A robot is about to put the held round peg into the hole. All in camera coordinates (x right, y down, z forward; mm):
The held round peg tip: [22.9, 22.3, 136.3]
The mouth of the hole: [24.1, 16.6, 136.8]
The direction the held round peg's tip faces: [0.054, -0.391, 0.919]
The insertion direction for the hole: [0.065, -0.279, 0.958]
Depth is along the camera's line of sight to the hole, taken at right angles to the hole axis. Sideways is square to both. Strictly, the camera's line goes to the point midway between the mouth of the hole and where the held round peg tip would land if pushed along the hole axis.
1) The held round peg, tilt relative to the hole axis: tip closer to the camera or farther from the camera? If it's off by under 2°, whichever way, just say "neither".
closer

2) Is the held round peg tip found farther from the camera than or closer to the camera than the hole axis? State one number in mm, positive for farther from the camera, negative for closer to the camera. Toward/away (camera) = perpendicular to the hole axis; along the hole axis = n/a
4.8

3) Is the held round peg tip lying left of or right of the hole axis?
left
